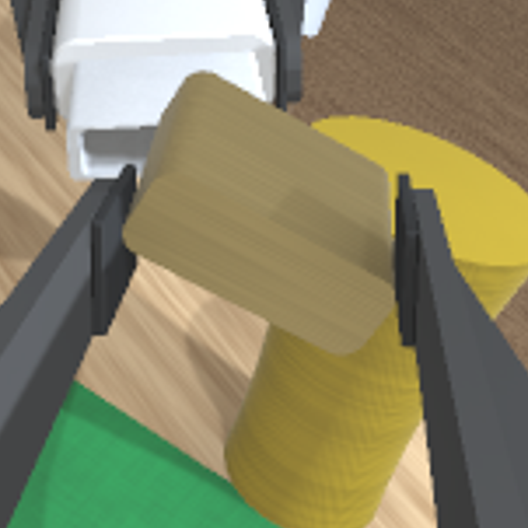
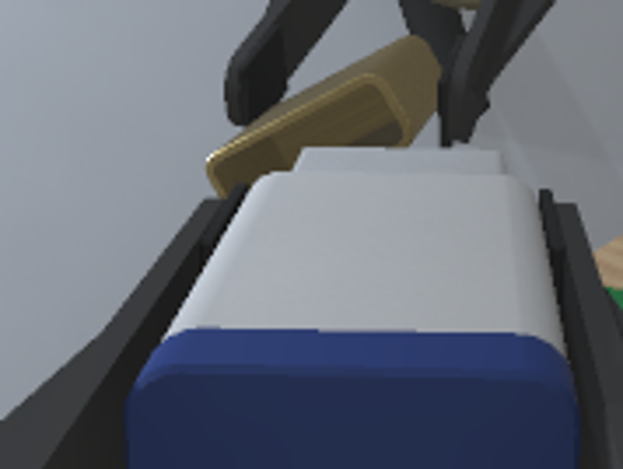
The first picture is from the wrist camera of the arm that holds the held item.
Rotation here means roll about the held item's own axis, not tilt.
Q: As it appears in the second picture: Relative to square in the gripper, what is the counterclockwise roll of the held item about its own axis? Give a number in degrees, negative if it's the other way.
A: 31
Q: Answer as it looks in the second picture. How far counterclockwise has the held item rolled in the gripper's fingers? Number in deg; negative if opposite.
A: 31
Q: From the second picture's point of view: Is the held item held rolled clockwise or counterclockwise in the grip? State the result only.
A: Counterclockwise
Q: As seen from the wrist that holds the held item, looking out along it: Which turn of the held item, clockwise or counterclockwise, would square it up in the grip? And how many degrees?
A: 31° counterclockwise
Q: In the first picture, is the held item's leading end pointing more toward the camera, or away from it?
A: Away
